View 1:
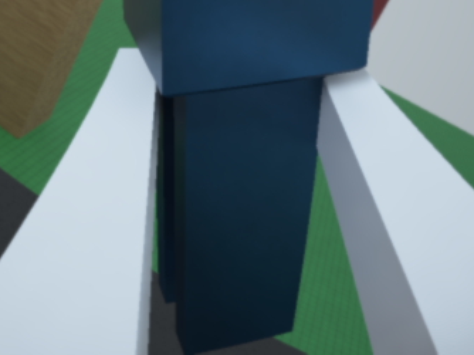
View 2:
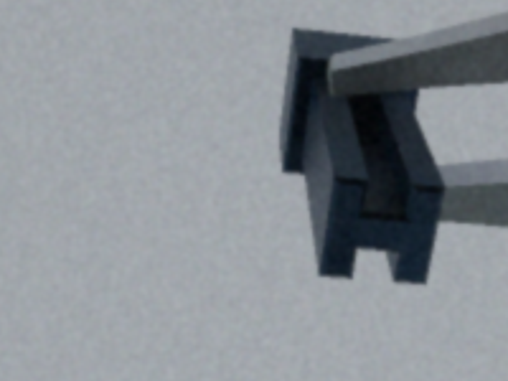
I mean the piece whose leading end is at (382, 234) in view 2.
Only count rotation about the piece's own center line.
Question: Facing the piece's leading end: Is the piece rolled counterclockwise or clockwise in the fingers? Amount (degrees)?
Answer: Clockwise, 15 degrees

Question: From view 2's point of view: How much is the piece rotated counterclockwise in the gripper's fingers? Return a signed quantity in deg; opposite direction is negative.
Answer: -15

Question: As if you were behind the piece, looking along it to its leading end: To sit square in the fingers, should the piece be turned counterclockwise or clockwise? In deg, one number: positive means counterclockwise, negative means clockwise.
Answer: -15
